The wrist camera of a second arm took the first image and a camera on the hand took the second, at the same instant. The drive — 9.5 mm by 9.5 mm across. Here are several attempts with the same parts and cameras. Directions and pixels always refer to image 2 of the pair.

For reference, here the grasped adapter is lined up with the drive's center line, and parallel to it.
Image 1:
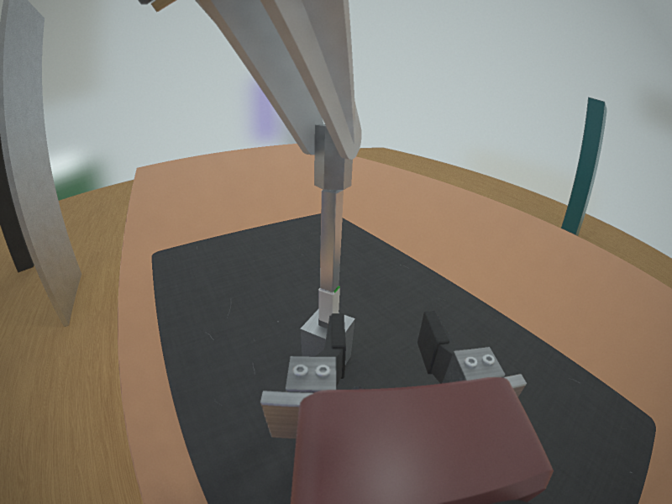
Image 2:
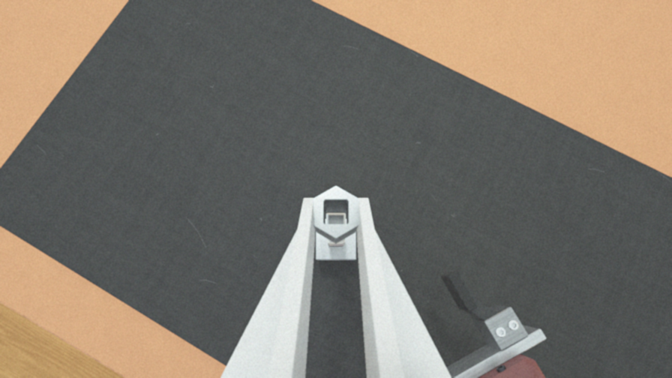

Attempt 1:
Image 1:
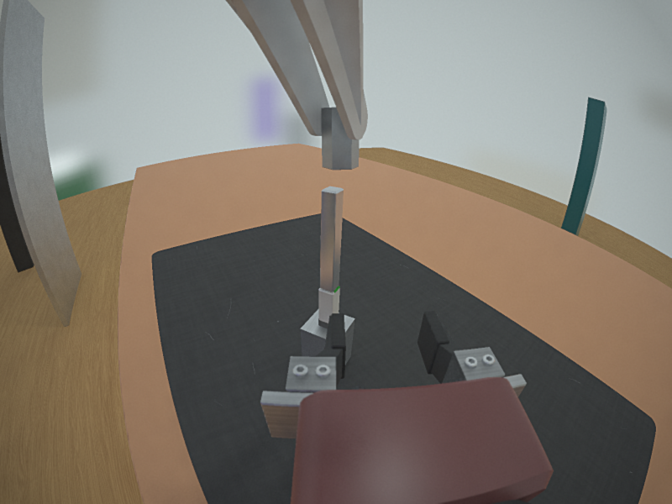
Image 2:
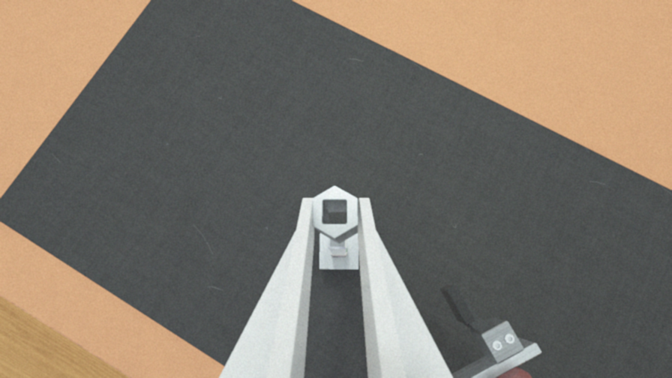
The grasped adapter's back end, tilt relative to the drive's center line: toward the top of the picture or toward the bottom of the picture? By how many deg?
Up, 0.1°
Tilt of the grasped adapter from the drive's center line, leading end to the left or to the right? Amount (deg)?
Right, 2.6°
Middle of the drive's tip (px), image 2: (337,239)
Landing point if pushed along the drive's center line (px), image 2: (339,224)
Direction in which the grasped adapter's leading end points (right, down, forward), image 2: [0.06, 0.21, 0.98]

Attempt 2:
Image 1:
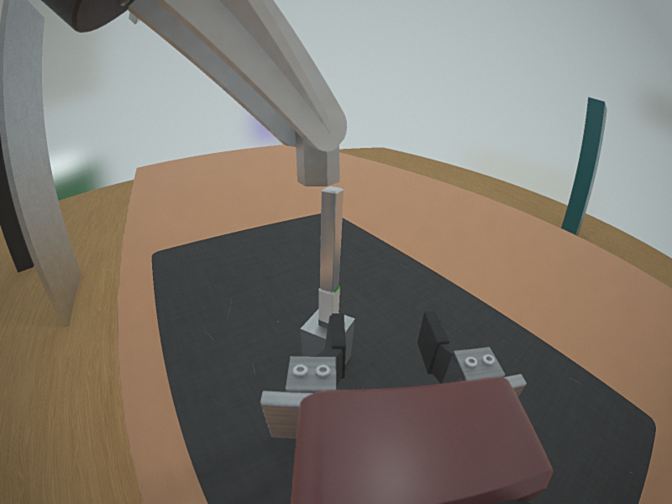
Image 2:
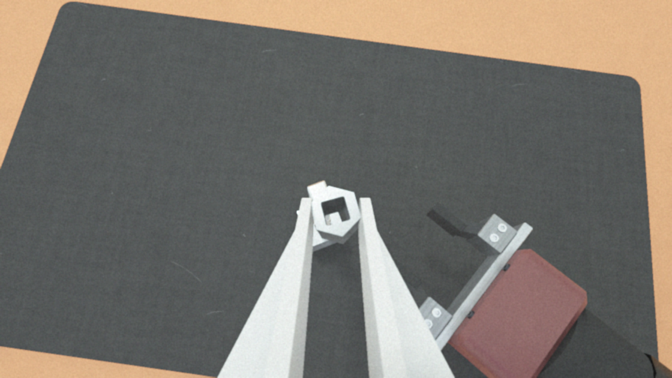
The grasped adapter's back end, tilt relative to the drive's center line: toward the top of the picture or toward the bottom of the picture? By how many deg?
Down, 0.8°
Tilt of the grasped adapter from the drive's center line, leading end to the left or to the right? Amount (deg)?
Right, 2.8°
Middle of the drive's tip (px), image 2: (318,191)
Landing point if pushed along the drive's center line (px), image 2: (336,225)
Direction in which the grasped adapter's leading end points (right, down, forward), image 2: [0.02, 0.23, 0.97]
